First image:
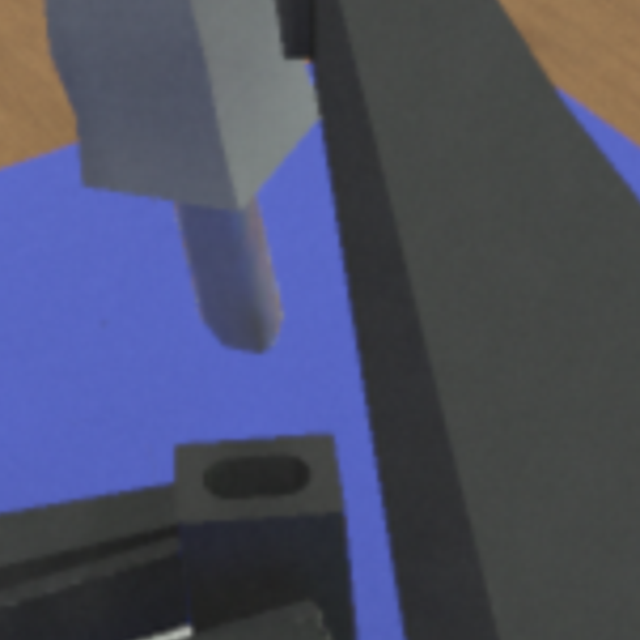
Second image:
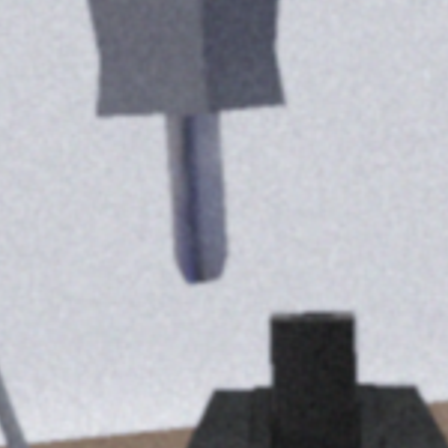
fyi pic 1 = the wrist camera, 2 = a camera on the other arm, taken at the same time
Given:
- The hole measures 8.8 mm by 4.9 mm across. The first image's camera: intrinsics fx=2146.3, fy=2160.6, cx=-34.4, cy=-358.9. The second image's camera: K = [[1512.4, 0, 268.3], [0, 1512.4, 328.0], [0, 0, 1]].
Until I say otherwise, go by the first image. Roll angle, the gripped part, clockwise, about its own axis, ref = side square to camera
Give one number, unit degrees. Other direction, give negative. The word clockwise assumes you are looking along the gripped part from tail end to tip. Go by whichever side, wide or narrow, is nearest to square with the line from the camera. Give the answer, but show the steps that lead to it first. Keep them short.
Across its tip, its midline runs from (221, 336) to (273, 346)
Square to the camera, that would run from (217, 347) to (276, 335)
So it's rolled about 36° clockwise
Answer: 36
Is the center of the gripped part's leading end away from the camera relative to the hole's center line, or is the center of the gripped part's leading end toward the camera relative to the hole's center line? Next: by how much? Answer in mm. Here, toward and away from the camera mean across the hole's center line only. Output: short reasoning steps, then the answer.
The first image: tip at (247, 341), hole at (256, 476)
The second image: tip at (203, 281), hole at (312, 314)
Let g be the gap along the axis, d the offset away from the first image's camera, and s the offset to the right in the first image
s ≈ 0.4 mm
In the first image it looks 10.7 mm out along the axis: 0.77 g + 0.63 d = 10.7
In the second image it looks -12.0 mm across the axis (right is positive): -1.0 d - 0.01 s = -12.0
Solving: g = 4.1 mm, d = 12.0 mm
Answer: away, 12.0 mm
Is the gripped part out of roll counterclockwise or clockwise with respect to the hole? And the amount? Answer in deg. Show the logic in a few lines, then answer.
Across its tip, its midline runs from (221, 336) to (273, 346)
Matched to the hole, that would run from (217, 346) to (276, 336)
So it's rolled about 32° clockwise
Answer: clockwise, 32°
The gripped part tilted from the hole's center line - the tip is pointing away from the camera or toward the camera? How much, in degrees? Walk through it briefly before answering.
Tip at (247, 341)
30 mm back along its center line: (175, 28)
If it were straight, that would be at (212, 27)
The difference has a component of 4.4 px away from the camera
At about 5.93 px/mm, that's 4.4 / 5.93 = 0.7 mm
Its tail end leans asin(0.7 / 30) = 1° that way, so its tip points toward the camera
Answer: toward, 1°
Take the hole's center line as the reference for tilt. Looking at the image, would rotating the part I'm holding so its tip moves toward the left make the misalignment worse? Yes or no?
No
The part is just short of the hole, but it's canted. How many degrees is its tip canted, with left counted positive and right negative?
-6°
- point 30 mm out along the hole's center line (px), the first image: (220, 150)
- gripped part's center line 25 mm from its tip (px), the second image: (188, 52)
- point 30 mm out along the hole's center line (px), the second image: (304, 41)
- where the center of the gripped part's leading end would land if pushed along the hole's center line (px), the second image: (204, 317)
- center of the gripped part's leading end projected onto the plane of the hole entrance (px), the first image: (251, 381)
